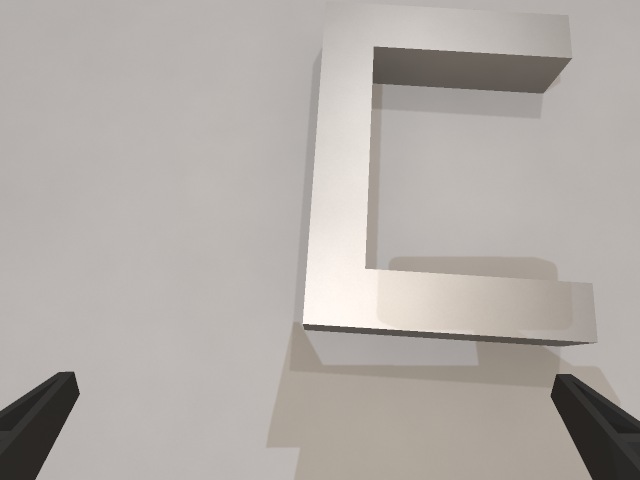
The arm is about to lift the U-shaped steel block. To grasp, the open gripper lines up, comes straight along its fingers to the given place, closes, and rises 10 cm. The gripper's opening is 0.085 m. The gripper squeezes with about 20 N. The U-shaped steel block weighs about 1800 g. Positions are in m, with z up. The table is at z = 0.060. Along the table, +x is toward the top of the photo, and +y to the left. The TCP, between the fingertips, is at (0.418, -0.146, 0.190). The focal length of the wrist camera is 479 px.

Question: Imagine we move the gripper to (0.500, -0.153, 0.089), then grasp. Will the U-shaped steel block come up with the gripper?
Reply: No
